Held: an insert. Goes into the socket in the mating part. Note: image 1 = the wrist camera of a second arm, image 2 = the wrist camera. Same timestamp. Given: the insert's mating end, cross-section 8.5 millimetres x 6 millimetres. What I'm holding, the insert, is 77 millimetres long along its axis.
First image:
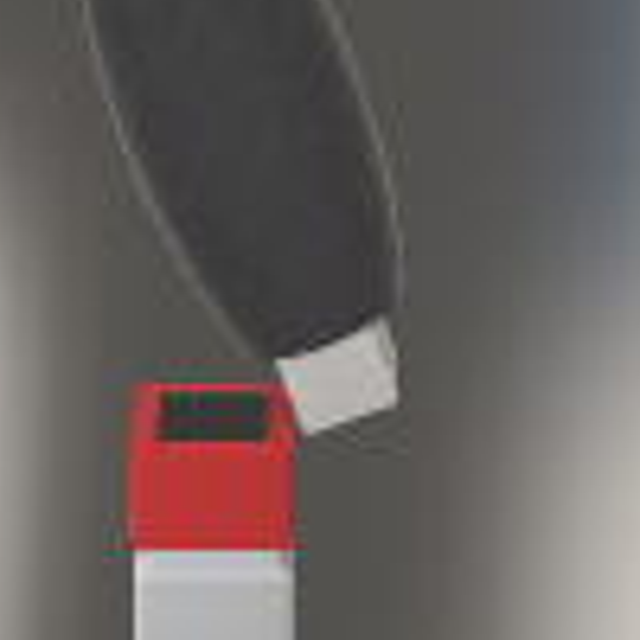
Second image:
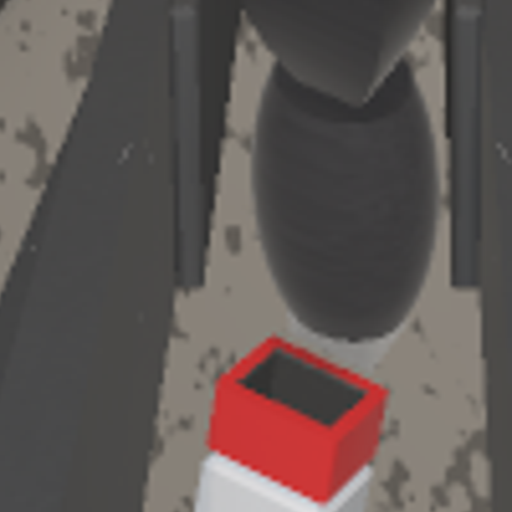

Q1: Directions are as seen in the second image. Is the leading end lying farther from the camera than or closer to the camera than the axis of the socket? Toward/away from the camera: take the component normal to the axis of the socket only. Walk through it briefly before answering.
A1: The second image: leading end at [347, 331], socket at [303, 387]
The first image: leading end at [352, 395], socket at [214, 416]
Let g be the gap along the axis, d the offset away from the second image's camera, and s the offset to the right in the second image
s ≈ 2.9 mm
In the second image it looks 5.4 mm out along the axis: 0.82 g + 0.57 d = 5.4
In the first image it looks 8.3 mm across the axis (right is positive): 0.93 d + 0.38 s = 8.3
Solving: g = 1.2 mm, d = 7.7 mm
Answer: Farther
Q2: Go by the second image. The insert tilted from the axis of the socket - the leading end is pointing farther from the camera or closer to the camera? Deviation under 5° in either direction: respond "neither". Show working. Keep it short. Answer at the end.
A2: If it were straight, the insert would be seen about 57° from end-on
It's seen about 38° from end-on
Its back end leans 57 - 38 = 19° closer to the camera, so its leading end points farther from the camera
Answer: Farther
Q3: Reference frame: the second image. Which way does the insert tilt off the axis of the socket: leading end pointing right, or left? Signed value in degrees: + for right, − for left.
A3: 8
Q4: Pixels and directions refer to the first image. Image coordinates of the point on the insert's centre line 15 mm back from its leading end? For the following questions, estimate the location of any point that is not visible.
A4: [264, 169]
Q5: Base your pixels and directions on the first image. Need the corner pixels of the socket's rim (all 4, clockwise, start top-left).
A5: [165, 393], [267, 393], [266, 441], [159, 441]
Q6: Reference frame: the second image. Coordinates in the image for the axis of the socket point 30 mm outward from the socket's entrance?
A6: [361, 76]
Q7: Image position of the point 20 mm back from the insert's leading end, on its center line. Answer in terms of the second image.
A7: [345, 176]
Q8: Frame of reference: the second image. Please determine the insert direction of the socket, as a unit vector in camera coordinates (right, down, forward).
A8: [-0.18, 0.94, 0.31]
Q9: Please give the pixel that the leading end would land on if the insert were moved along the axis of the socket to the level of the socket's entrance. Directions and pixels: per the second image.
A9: [345, 342]
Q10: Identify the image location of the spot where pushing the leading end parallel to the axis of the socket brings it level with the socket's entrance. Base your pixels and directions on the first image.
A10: [352, 413]
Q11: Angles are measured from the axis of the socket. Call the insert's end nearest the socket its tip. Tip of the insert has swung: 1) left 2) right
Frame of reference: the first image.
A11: 2
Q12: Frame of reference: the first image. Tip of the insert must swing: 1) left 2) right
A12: 1
